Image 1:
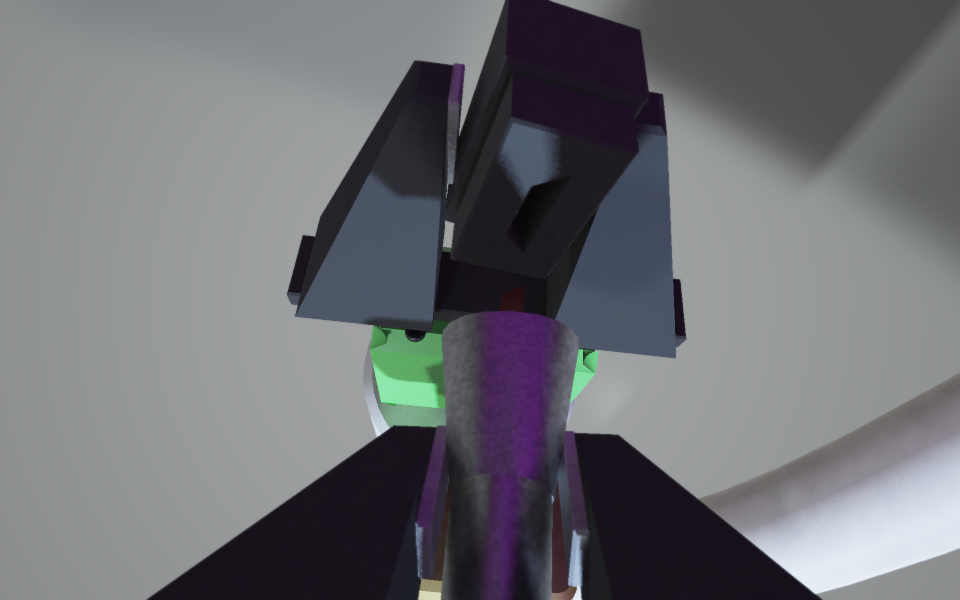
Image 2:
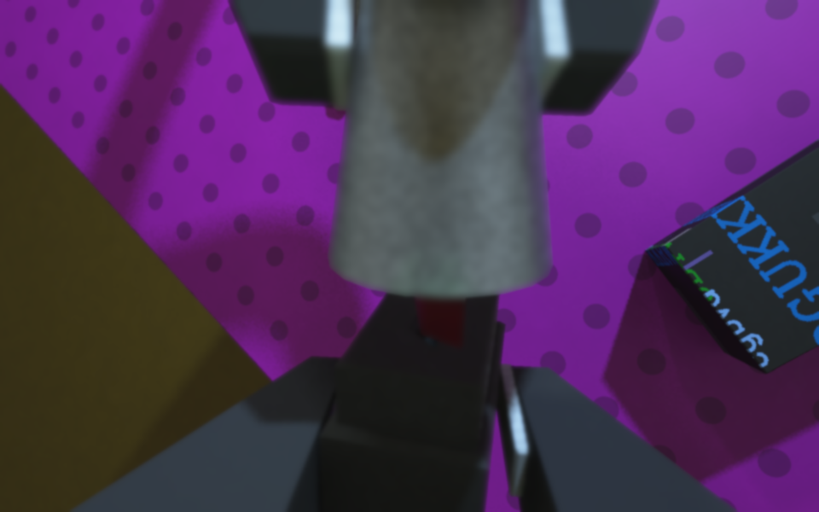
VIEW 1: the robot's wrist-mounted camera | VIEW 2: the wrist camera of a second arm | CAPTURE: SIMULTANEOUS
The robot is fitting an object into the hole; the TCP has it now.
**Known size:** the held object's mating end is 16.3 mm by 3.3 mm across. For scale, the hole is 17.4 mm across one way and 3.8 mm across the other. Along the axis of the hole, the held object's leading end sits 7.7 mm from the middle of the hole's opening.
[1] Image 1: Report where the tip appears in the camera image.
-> (511, 311)

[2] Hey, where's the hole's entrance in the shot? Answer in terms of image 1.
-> (531, 214)

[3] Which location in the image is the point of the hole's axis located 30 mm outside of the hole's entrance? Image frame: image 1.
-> (527, 421)

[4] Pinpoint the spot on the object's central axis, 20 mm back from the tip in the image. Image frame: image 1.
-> (504, 437)

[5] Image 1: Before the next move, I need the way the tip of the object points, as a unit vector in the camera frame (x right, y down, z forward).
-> [0.07, -0.85, 0.52]

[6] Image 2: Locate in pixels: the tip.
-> (432, 309)

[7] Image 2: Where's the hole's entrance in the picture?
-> (433, 312)

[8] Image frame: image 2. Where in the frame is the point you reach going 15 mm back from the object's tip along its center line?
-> (437, 162)

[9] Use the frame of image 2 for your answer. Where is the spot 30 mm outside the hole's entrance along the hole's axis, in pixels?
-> (446, 78)

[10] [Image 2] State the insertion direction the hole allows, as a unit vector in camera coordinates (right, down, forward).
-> [-0.03, 0.94, 0.34]

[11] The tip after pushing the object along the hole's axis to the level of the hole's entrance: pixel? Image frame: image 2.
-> (429, 373)

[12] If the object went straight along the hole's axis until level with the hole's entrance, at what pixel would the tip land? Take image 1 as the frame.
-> (513, 270)

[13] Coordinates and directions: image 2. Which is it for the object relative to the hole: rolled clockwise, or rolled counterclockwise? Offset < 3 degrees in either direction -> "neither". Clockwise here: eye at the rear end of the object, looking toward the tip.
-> Counterclockwise

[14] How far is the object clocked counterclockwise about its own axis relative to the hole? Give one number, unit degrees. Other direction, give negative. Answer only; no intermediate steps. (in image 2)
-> 18

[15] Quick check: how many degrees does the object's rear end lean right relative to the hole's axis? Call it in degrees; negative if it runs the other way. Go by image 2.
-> -1

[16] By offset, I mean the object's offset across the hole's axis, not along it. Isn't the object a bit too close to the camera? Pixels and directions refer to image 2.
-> Yes

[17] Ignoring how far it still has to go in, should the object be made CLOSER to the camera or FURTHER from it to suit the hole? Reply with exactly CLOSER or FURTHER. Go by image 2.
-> FURTHER

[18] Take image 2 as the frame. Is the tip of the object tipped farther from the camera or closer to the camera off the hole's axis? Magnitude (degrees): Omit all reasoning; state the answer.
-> 1 degree closer

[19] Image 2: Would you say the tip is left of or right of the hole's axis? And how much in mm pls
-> 0 mm
